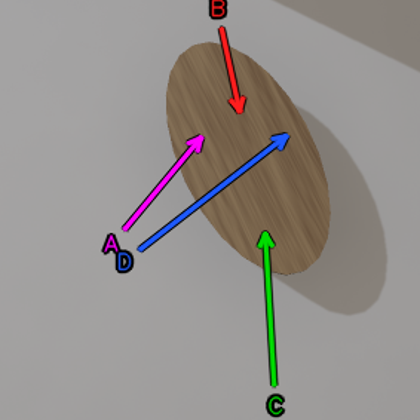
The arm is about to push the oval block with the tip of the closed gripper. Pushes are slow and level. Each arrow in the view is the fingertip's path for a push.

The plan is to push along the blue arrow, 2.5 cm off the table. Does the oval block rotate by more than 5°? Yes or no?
Yes
